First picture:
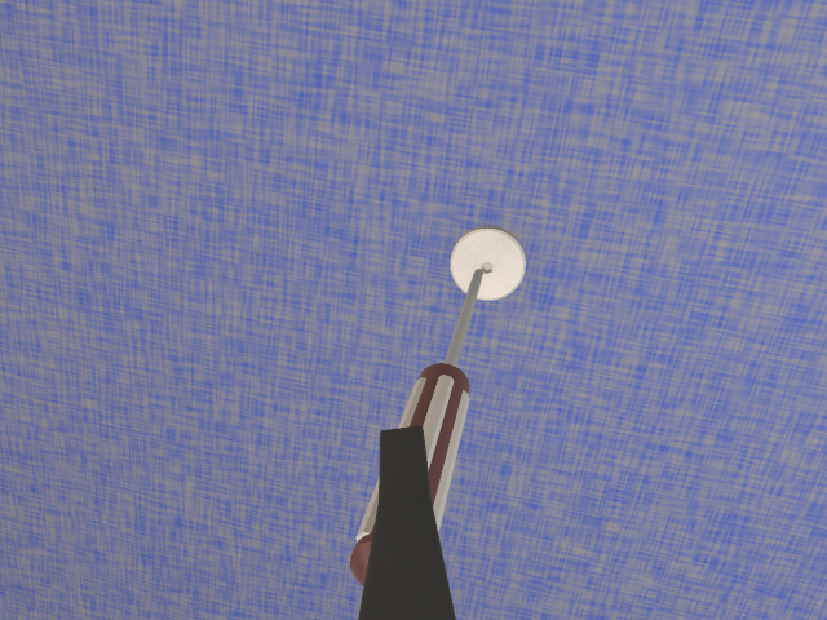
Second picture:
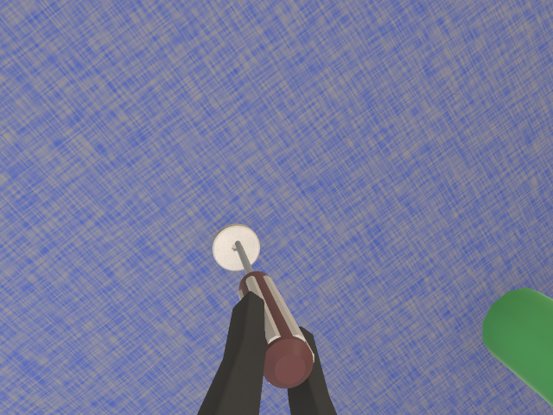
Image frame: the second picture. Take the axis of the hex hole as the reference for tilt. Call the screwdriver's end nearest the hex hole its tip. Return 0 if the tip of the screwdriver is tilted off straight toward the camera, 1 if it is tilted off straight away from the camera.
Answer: 1

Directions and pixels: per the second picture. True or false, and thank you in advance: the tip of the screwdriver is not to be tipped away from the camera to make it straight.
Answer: True

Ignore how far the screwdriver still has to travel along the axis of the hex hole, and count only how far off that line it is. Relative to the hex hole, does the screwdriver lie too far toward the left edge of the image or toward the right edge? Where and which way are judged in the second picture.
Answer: It lies too far toward the right edge.

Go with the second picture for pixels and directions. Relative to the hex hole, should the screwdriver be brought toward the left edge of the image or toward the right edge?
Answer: It should be brought toward the left edge.

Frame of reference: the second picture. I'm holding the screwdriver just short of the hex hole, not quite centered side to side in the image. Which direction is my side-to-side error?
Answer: Rightward.

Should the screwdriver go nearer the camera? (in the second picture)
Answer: No

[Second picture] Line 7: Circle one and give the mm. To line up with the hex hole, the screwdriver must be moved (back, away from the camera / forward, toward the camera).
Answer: Back, away from the camera, 3 mm

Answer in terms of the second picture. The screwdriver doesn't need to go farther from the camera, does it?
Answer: Yes, it does.
